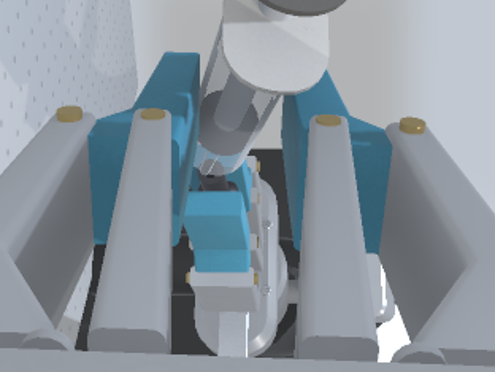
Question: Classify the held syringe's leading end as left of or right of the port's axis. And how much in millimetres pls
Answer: Left, 1.7 mm
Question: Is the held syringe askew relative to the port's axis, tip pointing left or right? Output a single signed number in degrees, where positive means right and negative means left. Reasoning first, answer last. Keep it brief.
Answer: Tip at (204, 170)
50 mm back along its center line: (233, 104)
If it were straight, that would be at (181, 99)
The difference has a component of 48.4 px right
At about 3.84 px/mm, that's 48.4 / 3.84 = 12.6 mm
Its tail end leans asin(12.6 / 50) = 15° that way, so its tip points left
Final answer: -15
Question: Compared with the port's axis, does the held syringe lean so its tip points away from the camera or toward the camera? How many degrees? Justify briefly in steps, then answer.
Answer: Tip at (204, 170)
50 mm back along its center line: (233, 104)
If it were straight, that would be at (181, 99)
The difference has a component of 17.5 px toward the camera
At about 3.39 px/mm, that's 17.5 / 3.39 = 5.2 mm
Its tail end leans asin(5.2 / 50) = 6° that way, so its tip points away from the camera
Final answer: Away, 6°
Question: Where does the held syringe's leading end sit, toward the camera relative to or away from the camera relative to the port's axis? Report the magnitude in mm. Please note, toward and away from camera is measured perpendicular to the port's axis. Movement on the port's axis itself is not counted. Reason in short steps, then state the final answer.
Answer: Tip at (204, 170), port at (210, 171)
Gap along the axis ≈ 15.8 mm
Pushed straight in, it lands at (210, 187)
Its miss has a component of 14.8 px toward the camera
Scale that way ≈ 2.66 px/mm
Offset = 14.8 / 2.66 = 5.6 mm
Final answer: Toward, 5.6 mm
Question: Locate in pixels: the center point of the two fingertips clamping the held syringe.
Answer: (241, 96)
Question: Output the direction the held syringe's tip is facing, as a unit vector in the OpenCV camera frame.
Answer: [-0.19, 0.43, 0.88]
